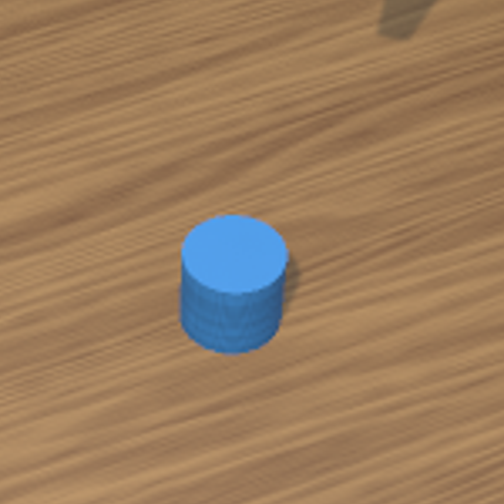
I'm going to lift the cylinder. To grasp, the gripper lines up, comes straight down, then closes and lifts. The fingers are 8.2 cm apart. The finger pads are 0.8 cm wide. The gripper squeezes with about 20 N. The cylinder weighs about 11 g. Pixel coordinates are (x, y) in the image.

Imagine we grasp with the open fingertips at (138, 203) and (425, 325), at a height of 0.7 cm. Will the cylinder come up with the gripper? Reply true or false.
false
